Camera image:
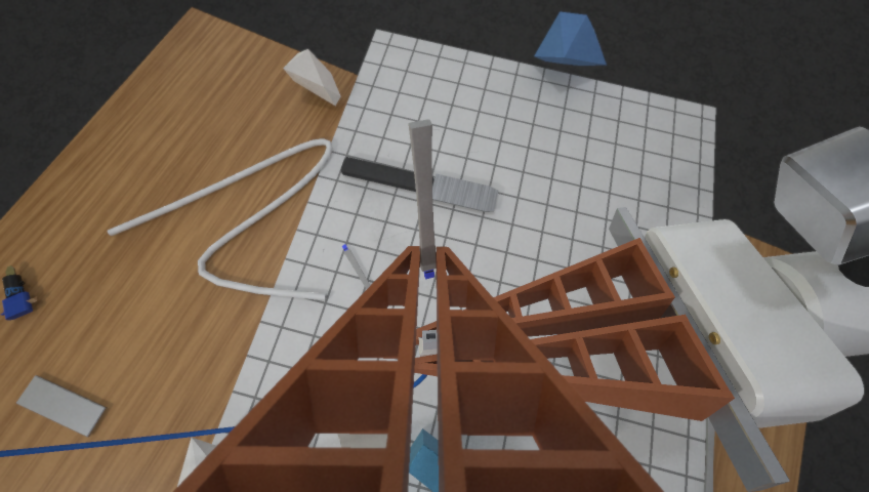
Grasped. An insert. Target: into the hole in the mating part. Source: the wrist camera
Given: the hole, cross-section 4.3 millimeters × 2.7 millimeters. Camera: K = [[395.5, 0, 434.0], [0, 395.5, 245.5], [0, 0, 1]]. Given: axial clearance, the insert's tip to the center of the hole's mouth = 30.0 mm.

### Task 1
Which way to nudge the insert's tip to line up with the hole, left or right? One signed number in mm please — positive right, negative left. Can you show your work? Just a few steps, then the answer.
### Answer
Tip at (429, 276), hole at (431, 336)
Gap along the axis ≈ 30.0 mm
Pushed straight in, it lands at (428, 315)
Its miss has a component of 2.6 px left
Scale that way ≈ 2.25 px/mm
Offset = 2.6 / 2.25 = 1.2 mm
Answer: +1.2
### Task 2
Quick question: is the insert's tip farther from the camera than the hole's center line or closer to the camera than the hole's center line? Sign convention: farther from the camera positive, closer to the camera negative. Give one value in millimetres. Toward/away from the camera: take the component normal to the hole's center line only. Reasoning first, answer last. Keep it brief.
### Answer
Tip at (429, 276), hole at (431, 336)
Gap along the axis ≈ 30.0 mm
Pushed straight in, it lands at (428, 315)
Its miss has a component of 20.1 px farther from the camera
Scale that way ≈ 1.99 px/mm
Offset = 20.1 / 1.99 = 10.1 mm
Answer: +10.1
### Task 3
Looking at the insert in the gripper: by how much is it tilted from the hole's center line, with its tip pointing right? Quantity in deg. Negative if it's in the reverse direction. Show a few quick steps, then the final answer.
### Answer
Tip at (429, 276)
50 mm back along its center line: (423, 175)
If it were straight, that would be at (430, 176)
The difference has a component of 7.4 px left
At about 3.31 px/mm, that's 7.4 / 3.31 = 2.2 mm
Its tail end leans asin(2.2 / 50) = 3° that way, so its tip points right
Answer: +3
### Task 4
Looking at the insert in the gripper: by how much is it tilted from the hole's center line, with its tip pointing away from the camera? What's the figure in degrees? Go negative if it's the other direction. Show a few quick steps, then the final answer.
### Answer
If it were straight, the insert would be seen about 37° from end-on
It's seen about 38° from end-on
Its tail end leans 38 - 37 = 1° farther from the camera, so its tip points closer to the camera
Answer: -1
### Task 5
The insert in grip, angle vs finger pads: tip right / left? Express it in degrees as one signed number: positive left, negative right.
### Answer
-3
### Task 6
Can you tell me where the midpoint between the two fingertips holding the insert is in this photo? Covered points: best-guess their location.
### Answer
(428, 252)
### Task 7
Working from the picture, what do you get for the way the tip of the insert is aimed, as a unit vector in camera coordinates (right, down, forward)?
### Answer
[0.03, 0.67, 0.74]
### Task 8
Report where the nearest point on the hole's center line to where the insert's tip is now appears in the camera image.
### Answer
(431, 297)
